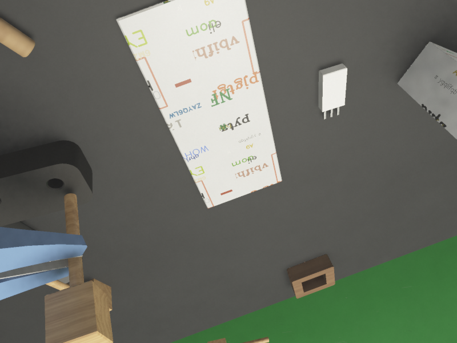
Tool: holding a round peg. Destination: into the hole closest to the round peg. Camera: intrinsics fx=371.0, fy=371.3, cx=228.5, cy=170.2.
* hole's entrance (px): (55, 184)
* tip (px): (70, 196)
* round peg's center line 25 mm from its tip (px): (74, 248)
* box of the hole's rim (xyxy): [47, 179, 63, 189]
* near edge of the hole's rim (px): (55, 179)
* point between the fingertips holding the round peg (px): (77, 255)
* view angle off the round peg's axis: 53°
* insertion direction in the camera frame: [-0.26, -0.69, 0.68]
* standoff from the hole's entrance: 2.8 mm
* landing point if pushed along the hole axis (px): (70, 192)
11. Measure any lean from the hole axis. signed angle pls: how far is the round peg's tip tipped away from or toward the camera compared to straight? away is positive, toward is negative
-5°
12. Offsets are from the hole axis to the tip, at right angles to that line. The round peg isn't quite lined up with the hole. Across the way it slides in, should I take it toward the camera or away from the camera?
toward
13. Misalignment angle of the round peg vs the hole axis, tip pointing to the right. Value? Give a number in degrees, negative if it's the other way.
-5
